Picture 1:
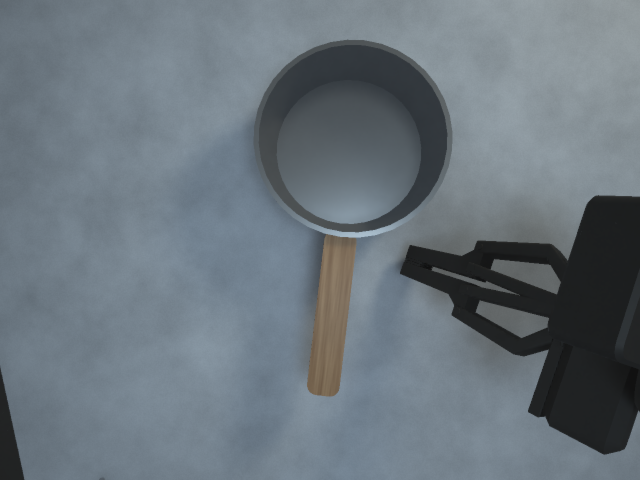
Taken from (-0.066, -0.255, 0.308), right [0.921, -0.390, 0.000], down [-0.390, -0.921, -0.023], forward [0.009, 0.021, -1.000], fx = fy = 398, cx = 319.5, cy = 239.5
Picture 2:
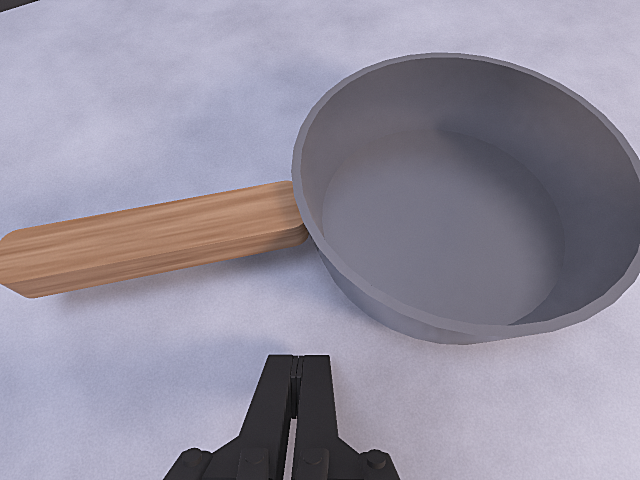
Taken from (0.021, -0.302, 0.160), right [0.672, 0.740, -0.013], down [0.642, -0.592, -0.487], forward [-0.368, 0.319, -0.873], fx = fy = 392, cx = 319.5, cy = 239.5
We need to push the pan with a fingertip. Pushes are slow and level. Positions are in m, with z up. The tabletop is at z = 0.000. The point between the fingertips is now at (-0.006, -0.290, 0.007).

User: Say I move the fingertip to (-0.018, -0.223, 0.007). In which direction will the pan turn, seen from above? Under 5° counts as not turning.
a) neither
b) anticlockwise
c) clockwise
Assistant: a

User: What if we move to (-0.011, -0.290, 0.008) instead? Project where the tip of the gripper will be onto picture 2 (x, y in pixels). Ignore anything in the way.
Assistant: (289, 363)
